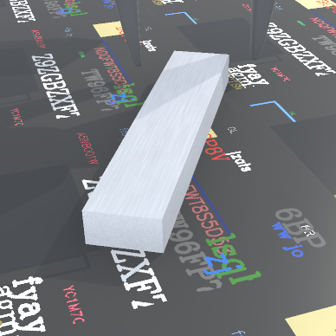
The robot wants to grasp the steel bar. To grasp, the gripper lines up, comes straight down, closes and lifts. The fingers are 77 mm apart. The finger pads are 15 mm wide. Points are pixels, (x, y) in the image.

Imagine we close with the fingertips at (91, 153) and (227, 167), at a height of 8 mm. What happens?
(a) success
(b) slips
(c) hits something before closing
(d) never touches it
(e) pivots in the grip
e
